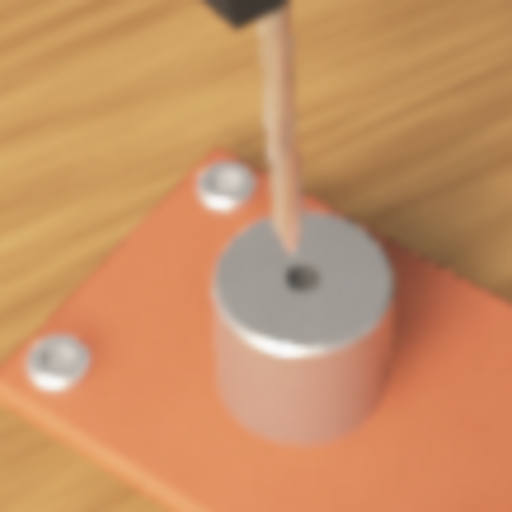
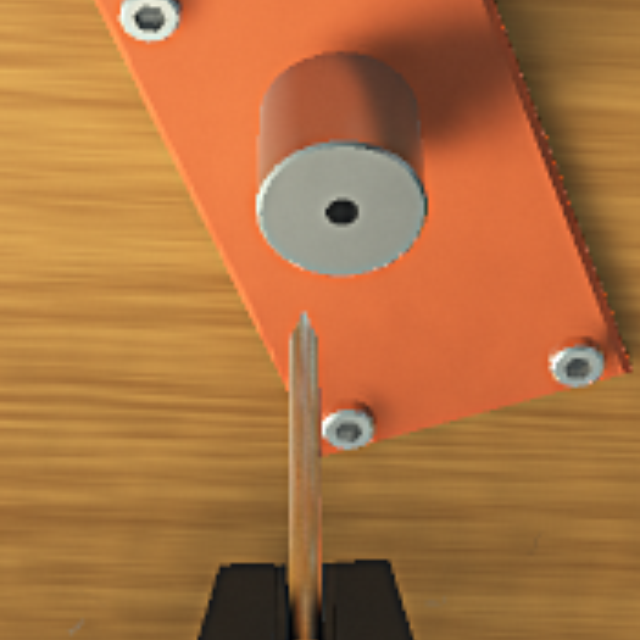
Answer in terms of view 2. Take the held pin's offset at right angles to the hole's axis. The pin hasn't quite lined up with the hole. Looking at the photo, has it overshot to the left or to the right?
It has overshot to the left.
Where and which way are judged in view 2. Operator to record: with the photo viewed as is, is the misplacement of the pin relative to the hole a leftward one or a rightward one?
Leftward
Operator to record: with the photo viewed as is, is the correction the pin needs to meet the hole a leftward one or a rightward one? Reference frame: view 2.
Rightward
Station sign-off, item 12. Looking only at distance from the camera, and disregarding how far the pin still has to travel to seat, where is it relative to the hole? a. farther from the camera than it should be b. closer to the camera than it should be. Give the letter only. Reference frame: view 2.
a
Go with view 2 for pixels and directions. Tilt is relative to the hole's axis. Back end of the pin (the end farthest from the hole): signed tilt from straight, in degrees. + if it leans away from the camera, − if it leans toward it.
-4°
